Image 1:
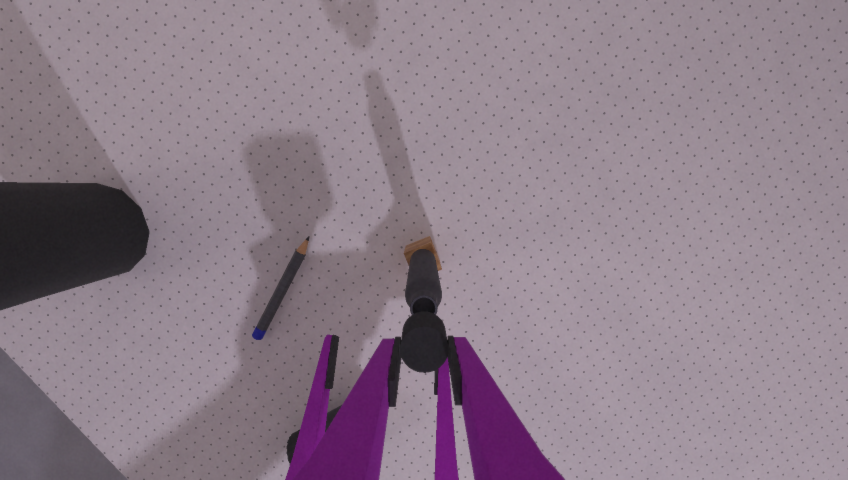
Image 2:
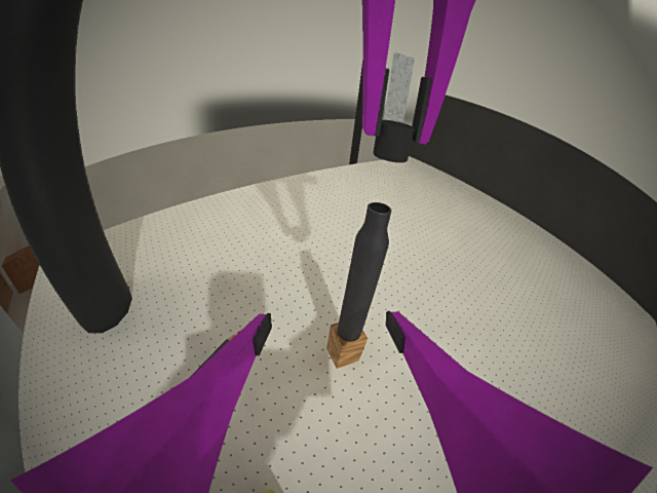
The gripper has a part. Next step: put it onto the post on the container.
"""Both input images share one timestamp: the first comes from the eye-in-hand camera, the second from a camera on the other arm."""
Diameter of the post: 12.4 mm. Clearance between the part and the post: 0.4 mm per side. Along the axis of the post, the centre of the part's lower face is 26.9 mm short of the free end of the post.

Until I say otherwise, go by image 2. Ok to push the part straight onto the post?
Yes. It's lined up and straight, so push it straight on.
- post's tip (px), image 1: (423, 308)
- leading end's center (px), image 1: (424, 331)
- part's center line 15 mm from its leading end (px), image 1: (424, 349)
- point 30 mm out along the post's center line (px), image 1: (424, 335)
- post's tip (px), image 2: (379, 207)
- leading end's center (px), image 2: (390, 156)
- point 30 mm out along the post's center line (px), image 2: (391, 150)
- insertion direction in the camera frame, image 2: [-0.09, 0.79, 0.61]
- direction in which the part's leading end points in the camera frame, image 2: [-0.09, 0.79, 0.60]
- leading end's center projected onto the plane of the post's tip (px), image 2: (379, 207)
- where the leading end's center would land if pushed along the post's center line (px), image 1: (423, 308)
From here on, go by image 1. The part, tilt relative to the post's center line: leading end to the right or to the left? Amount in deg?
0.0°
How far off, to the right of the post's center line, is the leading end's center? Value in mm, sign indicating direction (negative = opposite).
-0.1
